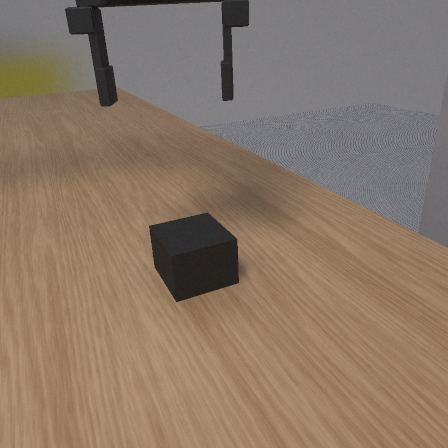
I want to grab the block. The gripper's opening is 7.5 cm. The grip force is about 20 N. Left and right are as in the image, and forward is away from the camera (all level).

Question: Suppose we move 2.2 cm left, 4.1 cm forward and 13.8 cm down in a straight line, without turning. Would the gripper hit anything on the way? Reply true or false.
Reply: true
